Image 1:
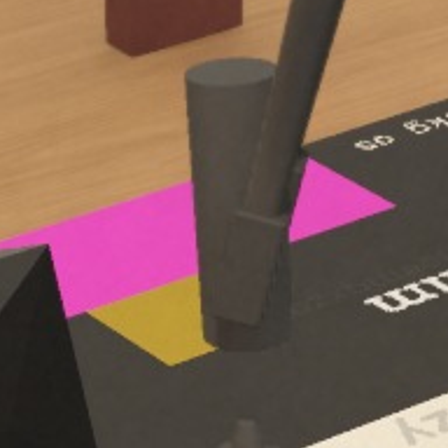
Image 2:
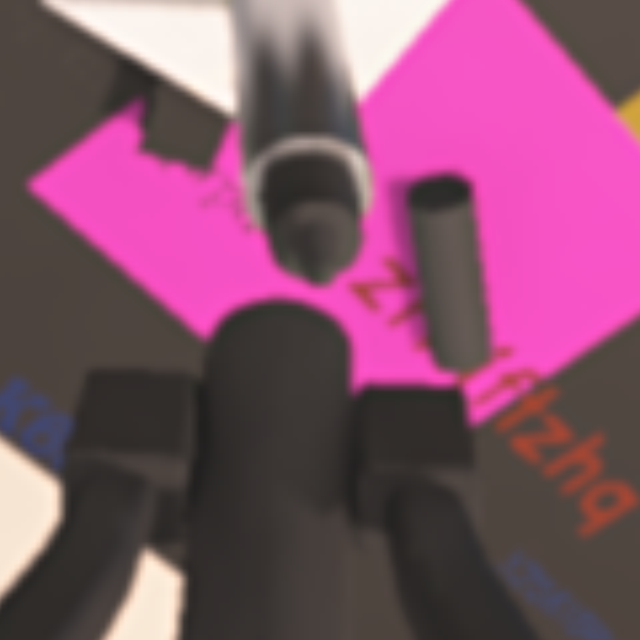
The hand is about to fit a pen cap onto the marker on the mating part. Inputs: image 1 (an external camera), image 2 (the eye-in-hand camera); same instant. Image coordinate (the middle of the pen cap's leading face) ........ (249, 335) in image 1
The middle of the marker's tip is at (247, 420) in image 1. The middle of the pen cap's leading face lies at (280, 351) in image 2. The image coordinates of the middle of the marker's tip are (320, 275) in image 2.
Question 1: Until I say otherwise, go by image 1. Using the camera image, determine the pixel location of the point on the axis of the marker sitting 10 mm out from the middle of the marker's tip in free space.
(246, 363)

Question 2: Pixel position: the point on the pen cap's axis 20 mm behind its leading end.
(241, 214)

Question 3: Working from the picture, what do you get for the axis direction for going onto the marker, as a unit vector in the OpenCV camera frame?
[-0.02, 0.92, 0.38]

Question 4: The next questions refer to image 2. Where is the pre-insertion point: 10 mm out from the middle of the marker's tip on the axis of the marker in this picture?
(329, 335)

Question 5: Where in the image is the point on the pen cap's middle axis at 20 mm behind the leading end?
(271, 502)

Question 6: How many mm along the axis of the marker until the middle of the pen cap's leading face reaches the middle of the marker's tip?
12.3 mm

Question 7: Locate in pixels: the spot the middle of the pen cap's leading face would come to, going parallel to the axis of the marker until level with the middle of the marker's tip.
(272, 277)

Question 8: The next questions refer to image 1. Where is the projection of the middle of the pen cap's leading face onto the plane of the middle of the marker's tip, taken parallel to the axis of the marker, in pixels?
(250, 404)

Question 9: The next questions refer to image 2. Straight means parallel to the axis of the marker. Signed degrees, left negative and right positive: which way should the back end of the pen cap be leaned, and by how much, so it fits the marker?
+6°

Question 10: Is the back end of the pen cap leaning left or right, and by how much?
Left, 6°

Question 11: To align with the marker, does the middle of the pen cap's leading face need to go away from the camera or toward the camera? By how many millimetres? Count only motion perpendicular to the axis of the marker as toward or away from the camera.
0.6 mm away

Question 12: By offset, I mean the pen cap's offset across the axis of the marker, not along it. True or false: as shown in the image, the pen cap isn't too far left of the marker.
False

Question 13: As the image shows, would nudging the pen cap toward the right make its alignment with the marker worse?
No

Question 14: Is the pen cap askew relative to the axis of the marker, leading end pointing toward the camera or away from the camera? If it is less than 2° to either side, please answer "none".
toward

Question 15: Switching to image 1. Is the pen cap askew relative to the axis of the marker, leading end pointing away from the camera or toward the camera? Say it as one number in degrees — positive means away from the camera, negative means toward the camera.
-6

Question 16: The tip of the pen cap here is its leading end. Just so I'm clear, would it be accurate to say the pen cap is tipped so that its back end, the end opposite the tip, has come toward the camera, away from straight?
No

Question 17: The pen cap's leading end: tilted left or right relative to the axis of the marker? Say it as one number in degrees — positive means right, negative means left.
+3
